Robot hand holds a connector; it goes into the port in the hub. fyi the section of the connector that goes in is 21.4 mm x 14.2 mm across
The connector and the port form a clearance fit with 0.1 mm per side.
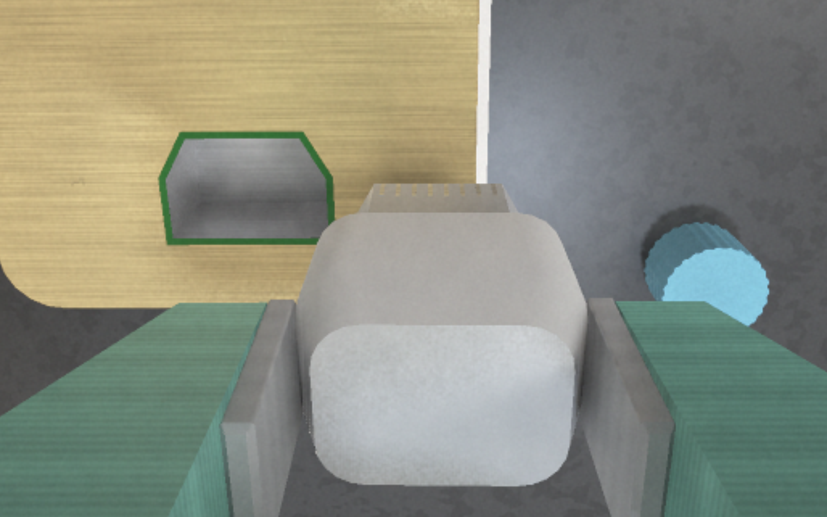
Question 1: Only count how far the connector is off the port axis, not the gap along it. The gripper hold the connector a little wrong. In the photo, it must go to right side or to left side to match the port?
Left side
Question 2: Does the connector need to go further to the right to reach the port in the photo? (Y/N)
N
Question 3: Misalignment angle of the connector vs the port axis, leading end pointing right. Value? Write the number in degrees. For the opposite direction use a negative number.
1
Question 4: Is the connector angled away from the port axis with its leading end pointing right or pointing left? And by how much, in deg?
Right, 1 deg
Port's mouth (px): (246, 189)
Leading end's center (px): (437, 237)
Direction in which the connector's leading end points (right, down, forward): [0.02, -0.31, 0.95]
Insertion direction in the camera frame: [0.01, -0.31, 0.95]
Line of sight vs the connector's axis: 26 deg
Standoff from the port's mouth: 11 mm
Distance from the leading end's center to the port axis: 26 mm
